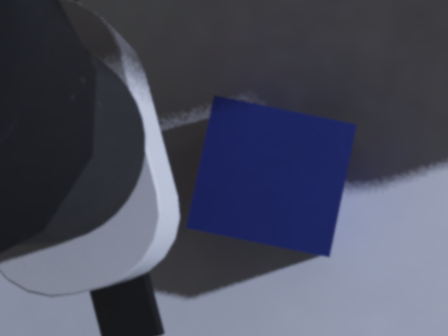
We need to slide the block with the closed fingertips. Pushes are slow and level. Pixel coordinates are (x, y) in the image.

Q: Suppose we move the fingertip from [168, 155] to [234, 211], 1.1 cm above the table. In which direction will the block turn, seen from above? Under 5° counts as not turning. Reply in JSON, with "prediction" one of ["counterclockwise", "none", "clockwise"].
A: {"prediction": "counterclockwise"}
